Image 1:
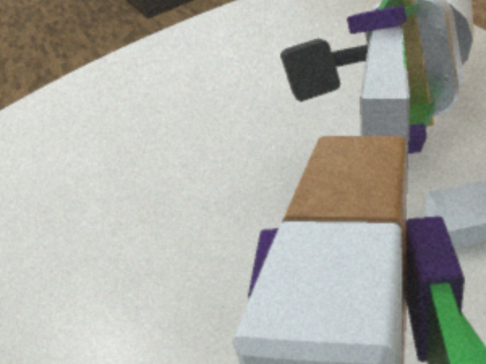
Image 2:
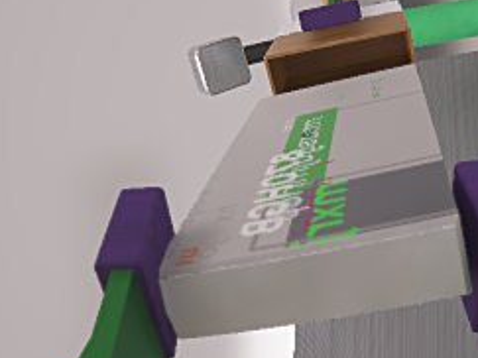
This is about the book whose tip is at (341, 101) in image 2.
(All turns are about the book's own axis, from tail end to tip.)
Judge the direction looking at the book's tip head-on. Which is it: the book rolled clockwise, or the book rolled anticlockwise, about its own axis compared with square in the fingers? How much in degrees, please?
clockwise, 11°
